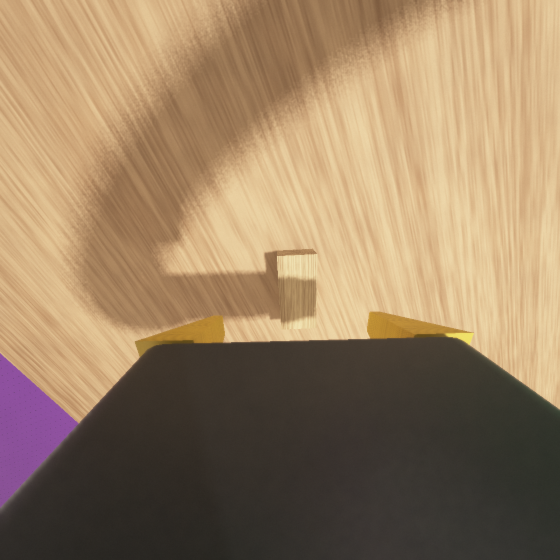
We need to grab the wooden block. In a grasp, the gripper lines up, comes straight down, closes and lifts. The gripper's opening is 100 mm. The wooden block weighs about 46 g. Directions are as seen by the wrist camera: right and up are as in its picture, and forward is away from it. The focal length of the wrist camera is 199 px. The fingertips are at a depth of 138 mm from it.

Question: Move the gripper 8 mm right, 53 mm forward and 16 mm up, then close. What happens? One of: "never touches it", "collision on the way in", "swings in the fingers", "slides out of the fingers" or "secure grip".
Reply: never touches it

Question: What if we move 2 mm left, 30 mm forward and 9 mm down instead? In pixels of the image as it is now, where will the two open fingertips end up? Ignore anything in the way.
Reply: (231, 327) and (349, 324)

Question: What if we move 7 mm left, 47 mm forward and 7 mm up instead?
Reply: (230, 305) and (337, 303)

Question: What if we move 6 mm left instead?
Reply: (215, 324) and (359, 321)
